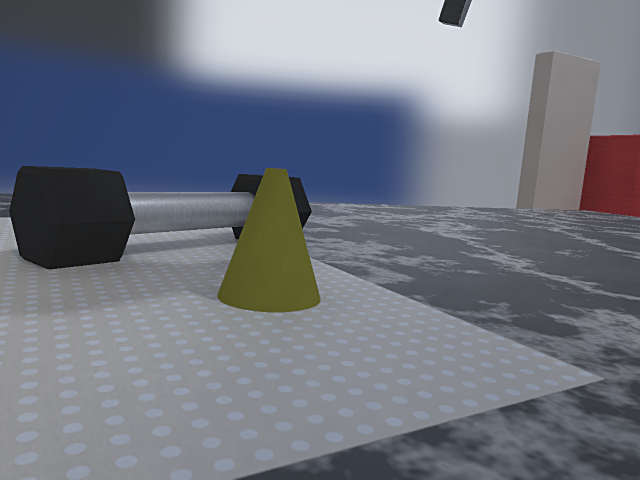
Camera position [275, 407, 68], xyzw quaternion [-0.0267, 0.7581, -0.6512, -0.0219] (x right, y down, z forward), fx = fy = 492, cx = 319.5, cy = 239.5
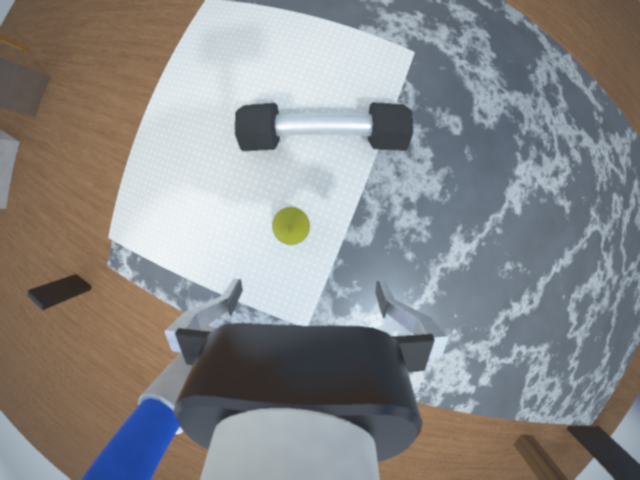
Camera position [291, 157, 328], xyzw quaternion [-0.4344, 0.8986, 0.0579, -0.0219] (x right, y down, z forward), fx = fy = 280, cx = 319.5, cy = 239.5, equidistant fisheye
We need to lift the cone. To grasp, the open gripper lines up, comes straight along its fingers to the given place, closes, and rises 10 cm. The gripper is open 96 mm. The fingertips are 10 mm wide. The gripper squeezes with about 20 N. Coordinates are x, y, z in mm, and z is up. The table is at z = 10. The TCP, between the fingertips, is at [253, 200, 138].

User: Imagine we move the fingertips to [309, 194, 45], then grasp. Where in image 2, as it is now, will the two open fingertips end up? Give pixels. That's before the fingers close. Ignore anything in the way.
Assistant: [238, 215] and [330, 215]

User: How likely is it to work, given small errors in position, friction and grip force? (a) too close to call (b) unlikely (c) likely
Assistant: b

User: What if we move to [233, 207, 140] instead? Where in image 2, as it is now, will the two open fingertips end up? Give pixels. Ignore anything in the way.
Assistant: [252, 312] and [383, 314]

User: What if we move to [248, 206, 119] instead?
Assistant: [248, 287] and [369, 289]
